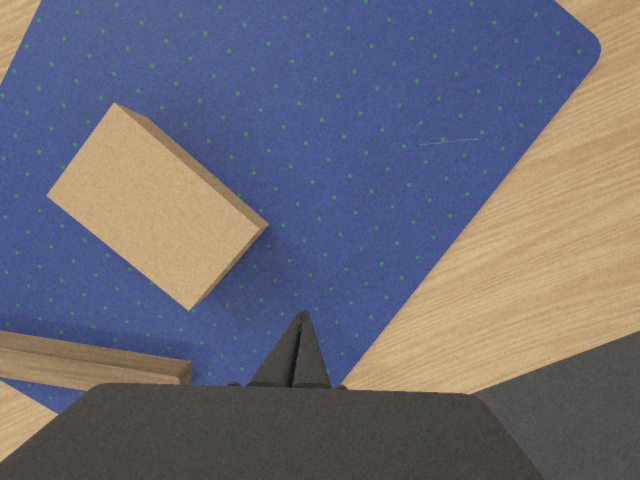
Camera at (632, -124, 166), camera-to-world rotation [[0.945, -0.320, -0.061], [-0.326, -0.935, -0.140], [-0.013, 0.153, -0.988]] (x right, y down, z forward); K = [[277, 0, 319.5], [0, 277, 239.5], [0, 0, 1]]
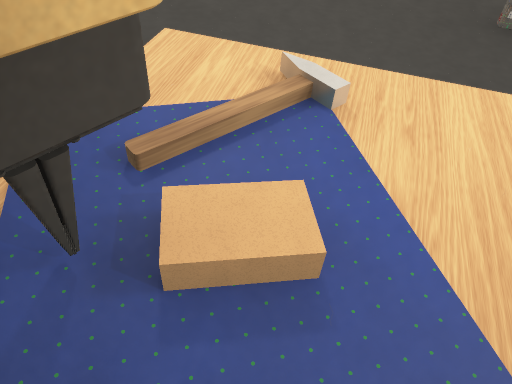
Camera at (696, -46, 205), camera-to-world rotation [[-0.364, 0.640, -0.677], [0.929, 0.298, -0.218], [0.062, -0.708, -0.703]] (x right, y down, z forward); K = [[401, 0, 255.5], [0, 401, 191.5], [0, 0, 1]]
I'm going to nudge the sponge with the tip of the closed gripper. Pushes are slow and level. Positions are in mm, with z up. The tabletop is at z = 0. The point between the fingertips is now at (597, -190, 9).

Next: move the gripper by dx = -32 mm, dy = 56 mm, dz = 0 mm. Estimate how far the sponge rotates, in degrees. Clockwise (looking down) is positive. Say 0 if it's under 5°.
0

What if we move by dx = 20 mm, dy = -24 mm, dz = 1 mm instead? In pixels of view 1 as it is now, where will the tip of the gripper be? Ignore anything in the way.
(347, 348)

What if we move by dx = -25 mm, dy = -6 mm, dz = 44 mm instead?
(248, 392)

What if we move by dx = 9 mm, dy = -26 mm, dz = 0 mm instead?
(331, 354)

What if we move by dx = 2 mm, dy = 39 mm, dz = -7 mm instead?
(286, 258)
